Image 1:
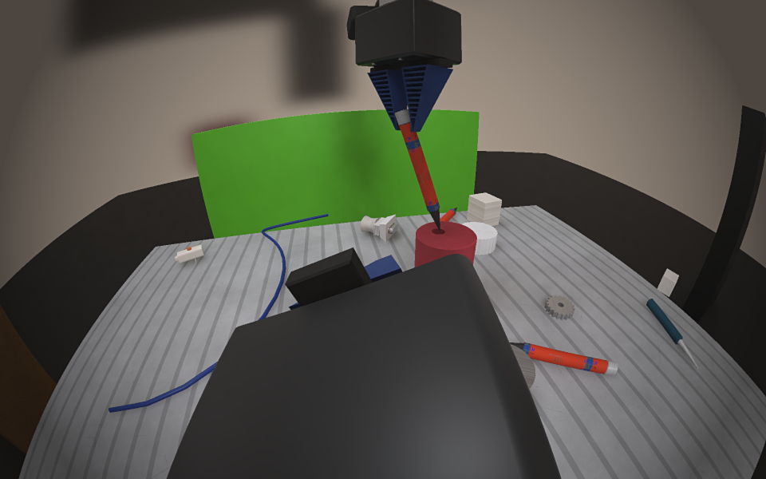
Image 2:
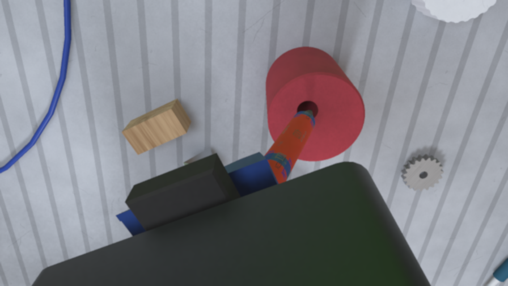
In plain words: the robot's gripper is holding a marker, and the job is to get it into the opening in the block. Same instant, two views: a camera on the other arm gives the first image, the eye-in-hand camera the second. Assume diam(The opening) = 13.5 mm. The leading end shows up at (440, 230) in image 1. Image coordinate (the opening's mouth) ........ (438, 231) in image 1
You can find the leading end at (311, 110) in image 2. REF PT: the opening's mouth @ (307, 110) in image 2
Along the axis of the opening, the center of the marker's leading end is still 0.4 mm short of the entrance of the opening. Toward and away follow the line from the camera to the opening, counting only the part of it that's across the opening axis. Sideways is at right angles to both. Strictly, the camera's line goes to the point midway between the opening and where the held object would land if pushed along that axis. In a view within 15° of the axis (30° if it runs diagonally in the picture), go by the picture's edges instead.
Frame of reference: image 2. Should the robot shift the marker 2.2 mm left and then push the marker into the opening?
Not yet. Tilt the marker's back end 14 degrees right and 12 degrees away from the camera, pivoting on its leading end. Then make that move, and push it straight in.
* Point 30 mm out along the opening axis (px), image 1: (440, 203)
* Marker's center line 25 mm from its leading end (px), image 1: (433, 208)
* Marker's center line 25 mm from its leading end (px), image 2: (303, 122)
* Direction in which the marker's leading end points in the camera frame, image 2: [0.31, -0.35, 0.89]
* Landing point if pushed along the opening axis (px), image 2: (311, 110)
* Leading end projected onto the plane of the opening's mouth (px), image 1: (440, 231)
